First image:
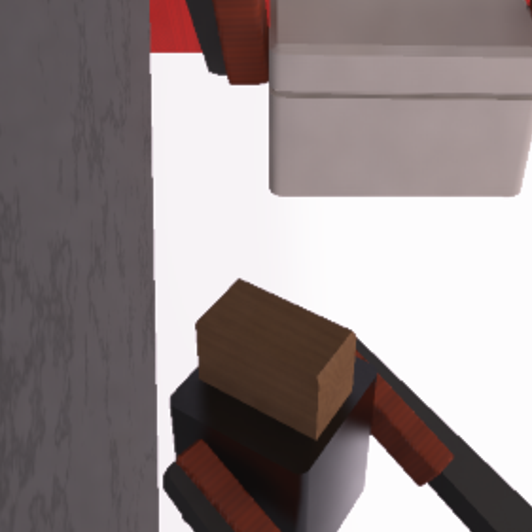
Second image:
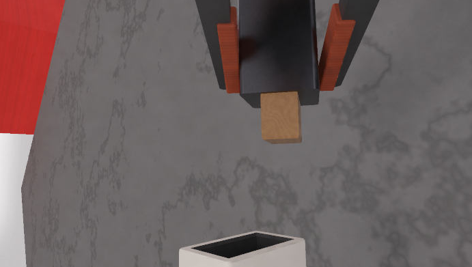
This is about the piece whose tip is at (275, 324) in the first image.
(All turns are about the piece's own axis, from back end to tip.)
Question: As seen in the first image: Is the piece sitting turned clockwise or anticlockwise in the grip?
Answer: anticlockwise

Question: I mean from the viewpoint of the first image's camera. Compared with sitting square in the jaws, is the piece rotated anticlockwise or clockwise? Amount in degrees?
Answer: 10 degrees anticlockwise

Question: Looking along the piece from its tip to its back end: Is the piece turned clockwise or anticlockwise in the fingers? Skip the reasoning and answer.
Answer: anticlockwise
